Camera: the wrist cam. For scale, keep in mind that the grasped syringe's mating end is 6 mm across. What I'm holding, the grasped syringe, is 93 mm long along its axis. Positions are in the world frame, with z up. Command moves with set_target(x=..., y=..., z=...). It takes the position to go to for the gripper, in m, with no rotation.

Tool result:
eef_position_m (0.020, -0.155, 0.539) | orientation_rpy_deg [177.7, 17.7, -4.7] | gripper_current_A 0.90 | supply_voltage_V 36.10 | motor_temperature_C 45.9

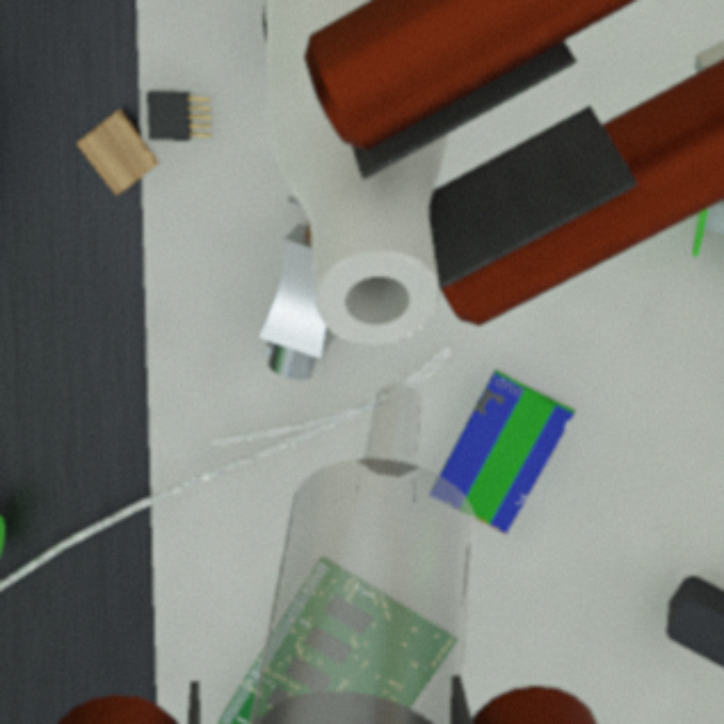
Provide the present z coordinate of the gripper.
0.539 m
